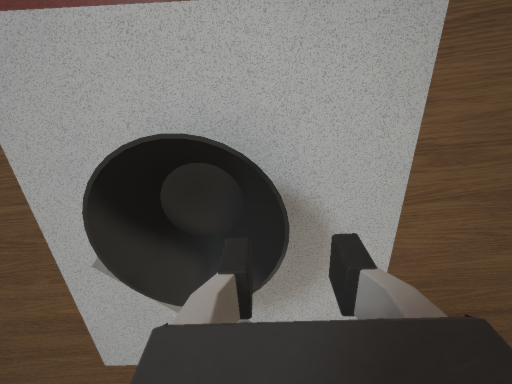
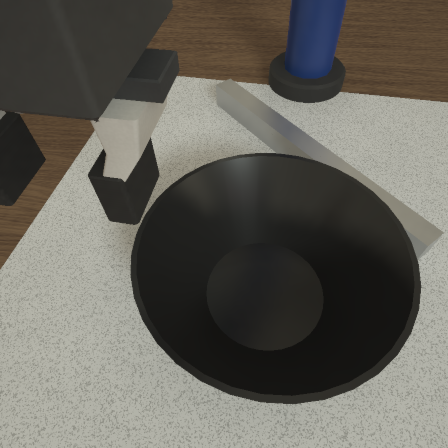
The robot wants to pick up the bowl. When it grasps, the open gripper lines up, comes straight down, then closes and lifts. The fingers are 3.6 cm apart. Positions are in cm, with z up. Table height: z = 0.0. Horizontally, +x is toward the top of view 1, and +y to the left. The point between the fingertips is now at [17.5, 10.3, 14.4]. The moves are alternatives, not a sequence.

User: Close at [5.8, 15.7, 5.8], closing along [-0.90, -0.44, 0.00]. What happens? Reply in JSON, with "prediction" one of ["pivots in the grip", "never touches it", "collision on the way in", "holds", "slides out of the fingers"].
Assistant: {"prediction": "pivots in the grip"}

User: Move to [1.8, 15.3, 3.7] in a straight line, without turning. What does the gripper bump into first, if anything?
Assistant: The bowl

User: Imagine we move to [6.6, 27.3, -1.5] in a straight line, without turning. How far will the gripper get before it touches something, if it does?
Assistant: About 15.8 cm

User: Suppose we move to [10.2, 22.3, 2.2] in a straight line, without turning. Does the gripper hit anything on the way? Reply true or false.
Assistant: true
